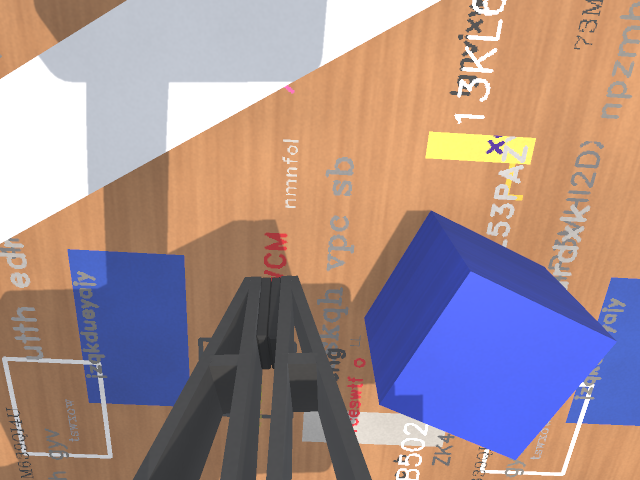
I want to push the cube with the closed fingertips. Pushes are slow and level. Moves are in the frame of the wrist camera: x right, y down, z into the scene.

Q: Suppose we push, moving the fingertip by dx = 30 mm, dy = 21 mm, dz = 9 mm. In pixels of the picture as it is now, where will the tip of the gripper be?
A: (408, 378)

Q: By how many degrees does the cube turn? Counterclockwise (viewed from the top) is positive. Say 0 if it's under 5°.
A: 25
